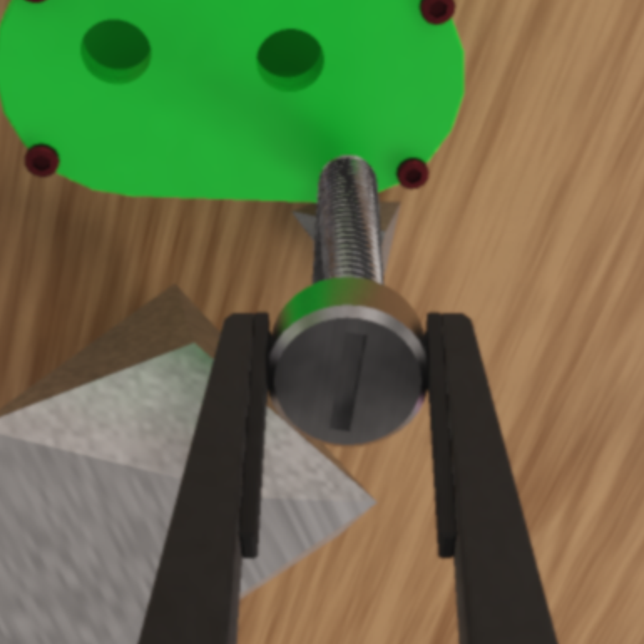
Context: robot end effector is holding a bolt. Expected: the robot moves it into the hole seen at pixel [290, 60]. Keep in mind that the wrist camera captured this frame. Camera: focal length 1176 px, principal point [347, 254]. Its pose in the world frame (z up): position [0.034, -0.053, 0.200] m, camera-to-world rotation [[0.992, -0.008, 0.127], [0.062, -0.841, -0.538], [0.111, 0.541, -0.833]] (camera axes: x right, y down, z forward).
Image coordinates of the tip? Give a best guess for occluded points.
[347, 181]
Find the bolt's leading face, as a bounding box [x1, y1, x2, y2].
[319, 154, 376, 208]
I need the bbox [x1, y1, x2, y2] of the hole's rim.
[256, 28, 324, 92]
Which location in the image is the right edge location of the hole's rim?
[323, 53]
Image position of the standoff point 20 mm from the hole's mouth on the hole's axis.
[302, 132]
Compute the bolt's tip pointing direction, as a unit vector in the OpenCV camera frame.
[0.00, -0.41, 0.91]
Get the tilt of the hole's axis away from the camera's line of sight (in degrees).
24
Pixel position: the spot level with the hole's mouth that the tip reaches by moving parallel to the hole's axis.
[345, 172]
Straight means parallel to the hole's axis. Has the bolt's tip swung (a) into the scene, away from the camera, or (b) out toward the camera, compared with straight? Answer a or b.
a
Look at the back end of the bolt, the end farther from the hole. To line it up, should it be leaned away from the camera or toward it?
Away
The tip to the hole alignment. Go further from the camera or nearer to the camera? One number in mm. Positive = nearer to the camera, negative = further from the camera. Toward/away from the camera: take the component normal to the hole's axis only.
17.6
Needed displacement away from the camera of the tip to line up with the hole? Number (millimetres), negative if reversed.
-17.6
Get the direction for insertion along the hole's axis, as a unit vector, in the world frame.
[0.00, 0.00, -1.00]
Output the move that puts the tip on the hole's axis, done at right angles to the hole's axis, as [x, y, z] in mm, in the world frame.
[-8.1, 16.2, 0.0]
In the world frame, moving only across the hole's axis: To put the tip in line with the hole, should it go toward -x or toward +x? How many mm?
8.1 mm -x
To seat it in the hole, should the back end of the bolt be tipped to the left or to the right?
right
